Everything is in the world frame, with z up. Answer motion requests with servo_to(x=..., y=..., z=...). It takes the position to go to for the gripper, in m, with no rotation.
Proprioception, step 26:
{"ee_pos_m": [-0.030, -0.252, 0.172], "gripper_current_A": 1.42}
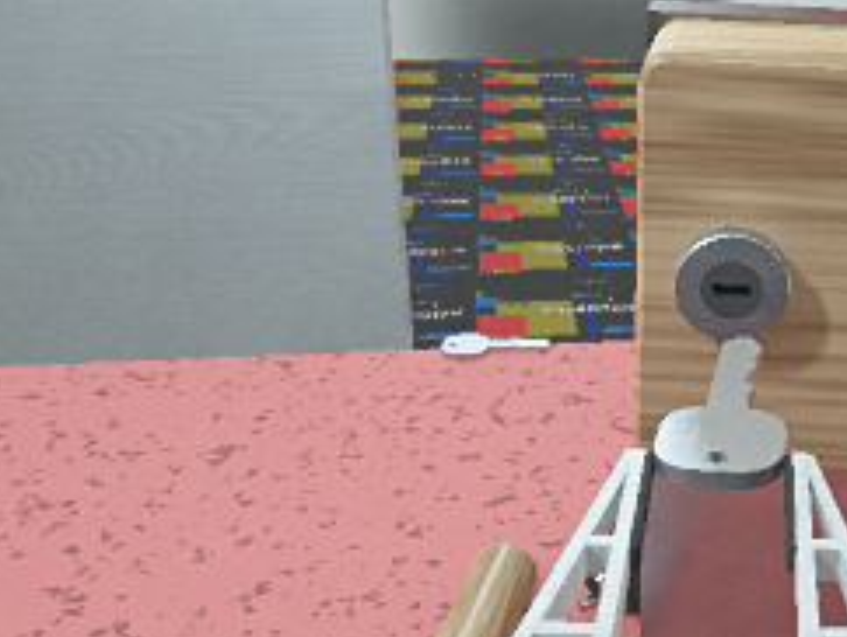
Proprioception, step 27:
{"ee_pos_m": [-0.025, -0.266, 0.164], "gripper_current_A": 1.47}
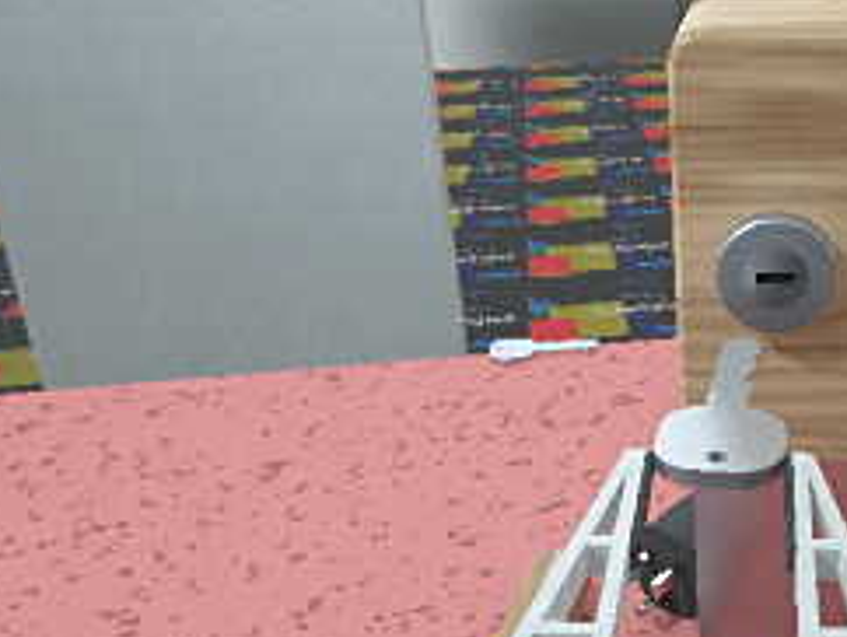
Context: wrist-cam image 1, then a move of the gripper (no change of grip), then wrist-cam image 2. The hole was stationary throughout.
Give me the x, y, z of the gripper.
[-0.025, -0.266, 0.164]

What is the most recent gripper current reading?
1.47 A

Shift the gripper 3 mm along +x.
servo_to(x=-0.022, y=-0.266, z=0.164)
